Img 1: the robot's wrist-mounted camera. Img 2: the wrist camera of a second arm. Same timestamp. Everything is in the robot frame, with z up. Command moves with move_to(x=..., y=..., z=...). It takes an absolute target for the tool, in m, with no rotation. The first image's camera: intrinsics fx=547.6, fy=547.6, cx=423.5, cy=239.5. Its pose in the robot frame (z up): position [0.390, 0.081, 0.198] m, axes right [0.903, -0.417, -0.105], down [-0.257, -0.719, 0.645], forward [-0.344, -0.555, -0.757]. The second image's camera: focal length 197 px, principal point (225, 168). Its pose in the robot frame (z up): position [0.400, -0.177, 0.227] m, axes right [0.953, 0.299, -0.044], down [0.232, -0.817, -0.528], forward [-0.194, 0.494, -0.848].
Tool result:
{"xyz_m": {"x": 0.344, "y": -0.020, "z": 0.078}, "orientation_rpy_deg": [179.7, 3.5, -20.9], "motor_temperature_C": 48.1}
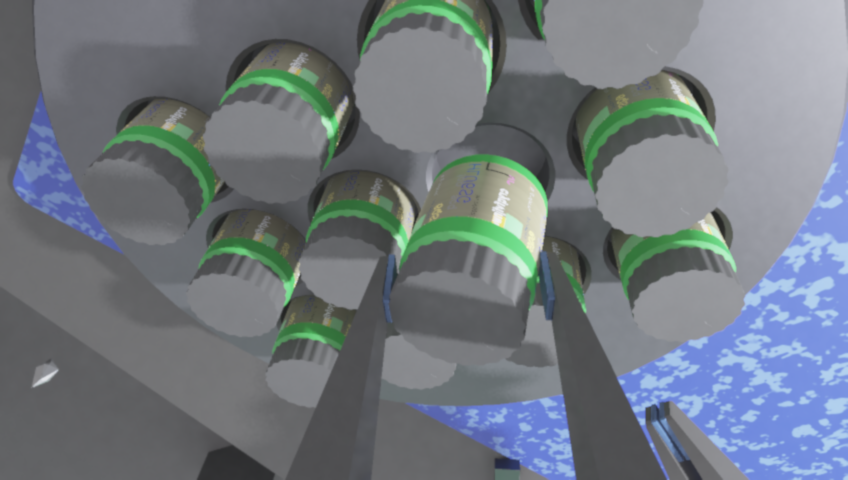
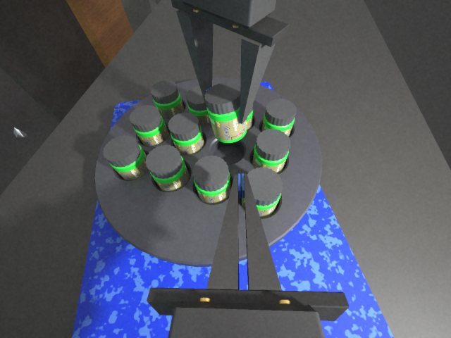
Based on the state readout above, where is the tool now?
{"x": 0.344, "y": -0.020, "z": 0.078}
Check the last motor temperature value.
48.1 C
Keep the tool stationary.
move_to(x=0.344, y=-0.020, z=0.078)
